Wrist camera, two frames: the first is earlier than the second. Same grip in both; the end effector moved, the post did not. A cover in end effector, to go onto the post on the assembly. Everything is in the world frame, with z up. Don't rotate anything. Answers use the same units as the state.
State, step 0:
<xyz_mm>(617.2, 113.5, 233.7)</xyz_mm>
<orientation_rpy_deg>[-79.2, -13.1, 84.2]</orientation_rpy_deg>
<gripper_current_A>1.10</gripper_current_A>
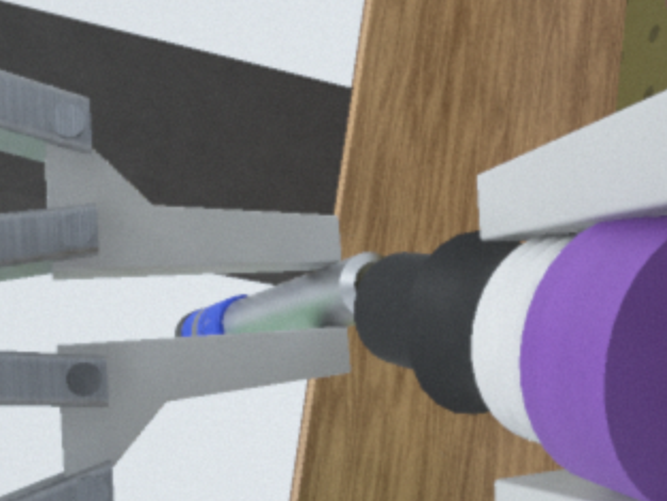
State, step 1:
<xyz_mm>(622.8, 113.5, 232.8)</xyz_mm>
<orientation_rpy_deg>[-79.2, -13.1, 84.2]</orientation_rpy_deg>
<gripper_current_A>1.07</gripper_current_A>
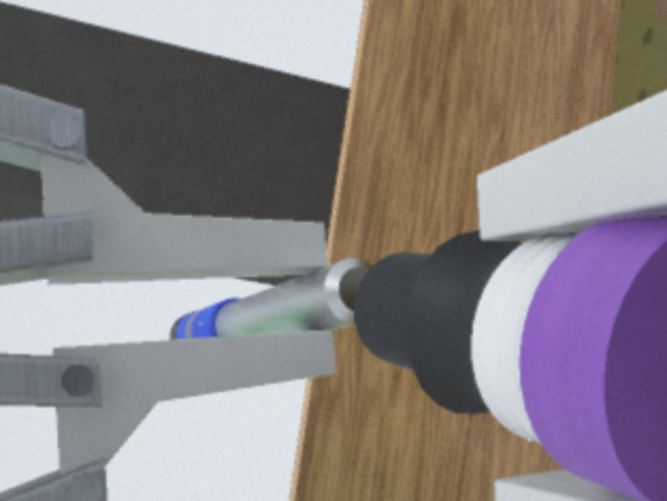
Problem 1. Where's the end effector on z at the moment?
232.8
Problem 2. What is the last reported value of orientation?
[-79.2, -13.1, 84.2]
